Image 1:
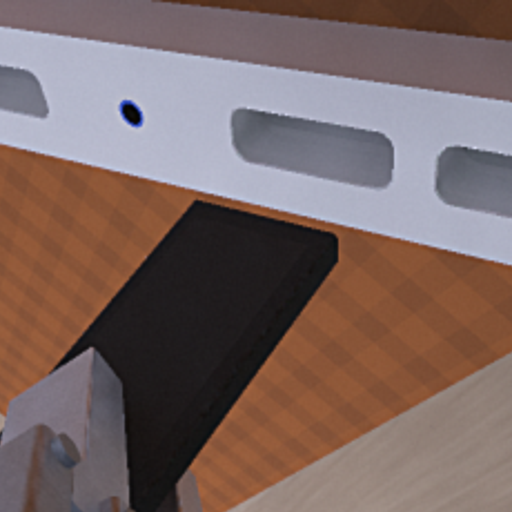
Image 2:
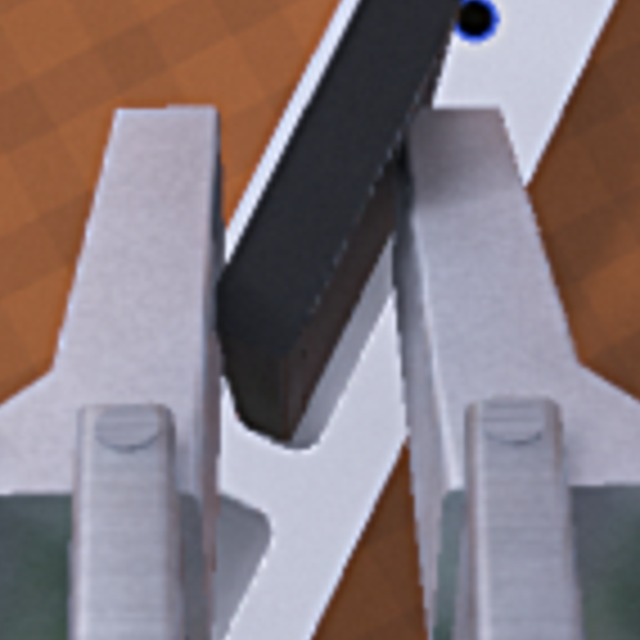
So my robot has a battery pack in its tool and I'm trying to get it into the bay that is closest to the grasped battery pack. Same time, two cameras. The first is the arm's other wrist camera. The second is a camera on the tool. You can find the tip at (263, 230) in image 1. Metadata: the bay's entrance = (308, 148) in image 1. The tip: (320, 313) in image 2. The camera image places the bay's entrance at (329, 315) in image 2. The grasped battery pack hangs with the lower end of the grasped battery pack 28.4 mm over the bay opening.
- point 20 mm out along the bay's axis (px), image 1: (264, 202)
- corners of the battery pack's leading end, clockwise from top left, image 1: (193, 198), (337, 233), (338, 264), (198, 227)
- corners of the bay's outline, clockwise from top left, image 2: (347, 173), (429, 213), (310, 460), (226, 419)
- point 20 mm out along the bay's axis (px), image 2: (332, 292)
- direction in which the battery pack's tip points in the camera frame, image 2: [-0.04, 0.13, 0.99]
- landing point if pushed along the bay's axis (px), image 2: (317, 343)
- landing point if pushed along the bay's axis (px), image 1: (326, 150)

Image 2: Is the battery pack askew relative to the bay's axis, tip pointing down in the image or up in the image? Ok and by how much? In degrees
0 degrees

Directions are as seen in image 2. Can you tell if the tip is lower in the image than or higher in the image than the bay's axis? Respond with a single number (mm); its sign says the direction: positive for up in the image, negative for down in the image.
-4.3

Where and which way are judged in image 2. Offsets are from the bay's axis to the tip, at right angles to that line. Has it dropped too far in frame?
Yes

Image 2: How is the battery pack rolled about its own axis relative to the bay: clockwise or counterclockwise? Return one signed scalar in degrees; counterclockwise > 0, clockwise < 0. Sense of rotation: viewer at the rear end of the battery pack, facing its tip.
0

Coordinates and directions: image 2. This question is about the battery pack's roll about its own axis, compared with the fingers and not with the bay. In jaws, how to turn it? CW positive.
-27°

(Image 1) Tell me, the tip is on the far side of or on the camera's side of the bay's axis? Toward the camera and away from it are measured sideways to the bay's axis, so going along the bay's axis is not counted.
camera's side
